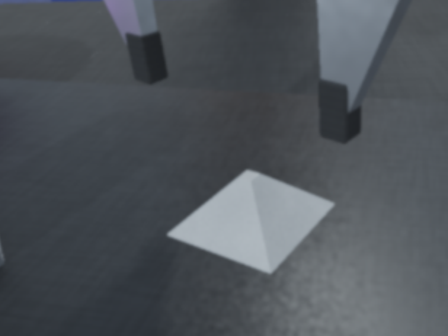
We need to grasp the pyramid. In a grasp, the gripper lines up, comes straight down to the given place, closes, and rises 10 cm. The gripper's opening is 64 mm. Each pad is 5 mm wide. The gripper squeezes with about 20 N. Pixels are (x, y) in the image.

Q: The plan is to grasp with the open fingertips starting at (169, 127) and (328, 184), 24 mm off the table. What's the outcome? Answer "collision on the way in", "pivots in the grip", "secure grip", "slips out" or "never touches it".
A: never touches it
